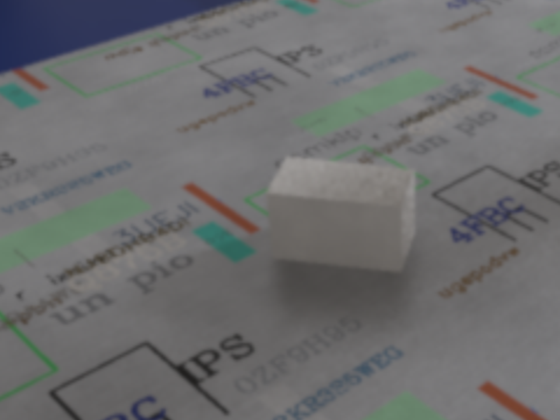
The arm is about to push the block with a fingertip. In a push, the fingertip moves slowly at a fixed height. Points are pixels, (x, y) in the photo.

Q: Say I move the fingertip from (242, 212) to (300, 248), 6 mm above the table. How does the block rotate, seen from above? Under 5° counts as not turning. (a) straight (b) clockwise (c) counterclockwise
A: c
